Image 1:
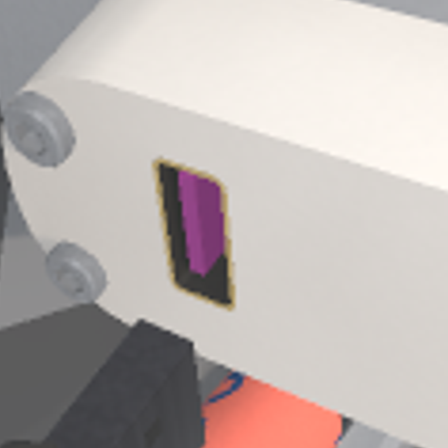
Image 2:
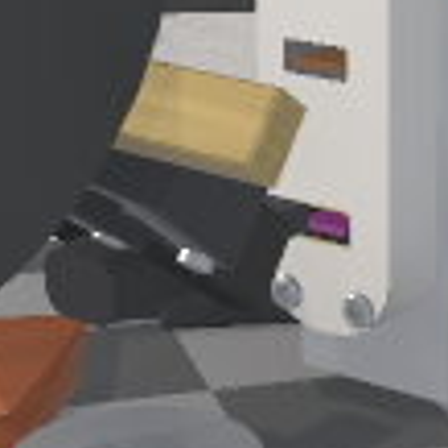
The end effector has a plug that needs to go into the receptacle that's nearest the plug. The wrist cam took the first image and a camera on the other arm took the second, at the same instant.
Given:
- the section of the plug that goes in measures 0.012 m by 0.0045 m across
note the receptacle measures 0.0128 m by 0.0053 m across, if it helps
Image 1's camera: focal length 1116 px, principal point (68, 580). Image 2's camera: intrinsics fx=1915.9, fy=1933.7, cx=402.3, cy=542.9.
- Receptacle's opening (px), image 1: (196, 238)
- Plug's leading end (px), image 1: (175, 382)
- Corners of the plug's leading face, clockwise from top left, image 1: (139, 315), (195, 340), (208, 442), (158, 418)
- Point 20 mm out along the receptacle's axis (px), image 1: (42, 434)
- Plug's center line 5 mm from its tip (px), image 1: (136, 433)
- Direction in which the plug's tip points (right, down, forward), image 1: [0.57, -0.77, 0.28]
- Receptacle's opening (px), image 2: (317, 223)
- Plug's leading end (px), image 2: (279, 209)
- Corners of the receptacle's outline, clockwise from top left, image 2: (286, 200), (348, 214), (349, 246), (287, 231)
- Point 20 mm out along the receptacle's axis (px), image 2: (236, 254)
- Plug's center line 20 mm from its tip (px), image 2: (193, 243)
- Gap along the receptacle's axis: 1.12 cm
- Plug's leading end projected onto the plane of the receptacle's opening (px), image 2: (324, 193)
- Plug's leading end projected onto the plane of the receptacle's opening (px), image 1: (257, 274)
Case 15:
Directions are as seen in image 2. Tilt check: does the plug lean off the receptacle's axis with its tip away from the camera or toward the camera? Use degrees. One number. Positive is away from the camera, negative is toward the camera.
0
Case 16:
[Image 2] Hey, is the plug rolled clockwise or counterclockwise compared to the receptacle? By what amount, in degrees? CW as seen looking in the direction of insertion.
Clockwise, 1°
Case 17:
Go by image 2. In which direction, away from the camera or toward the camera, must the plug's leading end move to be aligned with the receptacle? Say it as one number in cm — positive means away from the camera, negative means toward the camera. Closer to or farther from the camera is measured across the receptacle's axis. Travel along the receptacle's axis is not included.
+0.35
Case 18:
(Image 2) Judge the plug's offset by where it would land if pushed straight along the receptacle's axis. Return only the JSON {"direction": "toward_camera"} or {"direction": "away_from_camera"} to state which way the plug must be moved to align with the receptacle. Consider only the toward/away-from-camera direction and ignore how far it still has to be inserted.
{"direction": "away_from_camera"}
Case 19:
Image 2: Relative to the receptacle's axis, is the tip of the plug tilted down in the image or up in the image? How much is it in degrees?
Up, 1°
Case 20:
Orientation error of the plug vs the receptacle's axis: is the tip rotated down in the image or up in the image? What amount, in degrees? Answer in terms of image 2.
Up, 1°
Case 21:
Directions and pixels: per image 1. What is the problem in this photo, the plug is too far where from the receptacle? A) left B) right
B
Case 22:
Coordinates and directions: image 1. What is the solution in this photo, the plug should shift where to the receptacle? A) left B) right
A
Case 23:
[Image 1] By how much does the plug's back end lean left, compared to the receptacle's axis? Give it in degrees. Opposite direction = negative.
0
